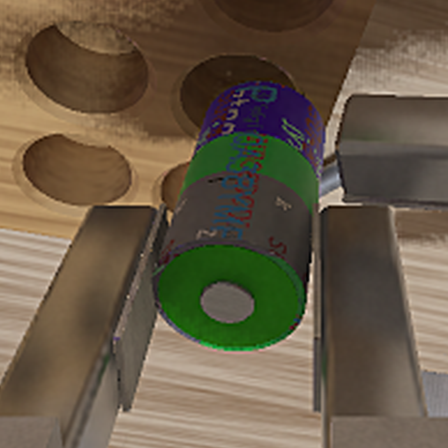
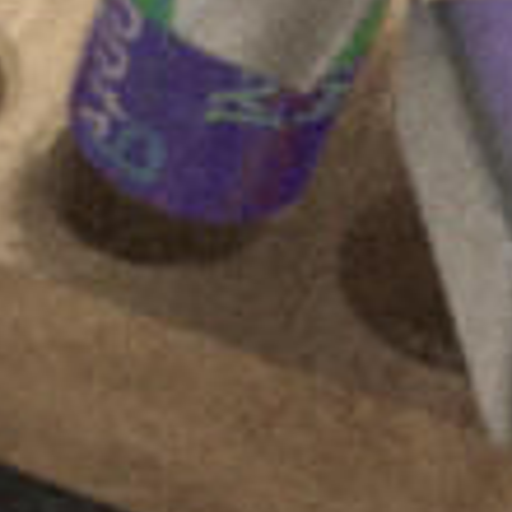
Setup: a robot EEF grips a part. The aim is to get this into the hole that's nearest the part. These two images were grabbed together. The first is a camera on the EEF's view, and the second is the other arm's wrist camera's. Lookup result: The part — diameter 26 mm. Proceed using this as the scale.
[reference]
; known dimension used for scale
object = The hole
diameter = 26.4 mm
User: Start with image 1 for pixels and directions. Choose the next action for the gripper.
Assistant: Tilt the part's rear end 5 deg right and 11 deg away from the camera, pivoting on its leading end. Move the part 6.1 mm left and 3.0 mm away from the camera. Then guide it straight in.
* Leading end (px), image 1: [264, 133]
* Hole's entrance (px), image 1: [238, 106]
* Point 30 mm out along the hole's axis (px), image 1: [229, 208]
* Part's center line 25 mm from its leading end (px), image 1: [248, 206]
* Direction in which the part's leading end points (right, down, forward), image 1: [0.07, -0.59, 0.81]
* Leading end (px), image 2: [189, 132]
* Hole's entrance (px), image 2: [165, 164]
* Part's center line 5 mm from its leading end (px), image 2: [203, 95]
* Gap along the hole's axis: 11.2 mm
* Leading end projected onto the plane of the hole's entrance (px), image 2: [181, 209]
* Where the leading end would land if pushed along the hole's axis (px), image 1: [266, 98]
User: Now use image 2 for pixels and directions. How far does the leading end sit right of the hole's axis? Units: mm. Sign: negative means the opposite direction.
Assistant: +2.2
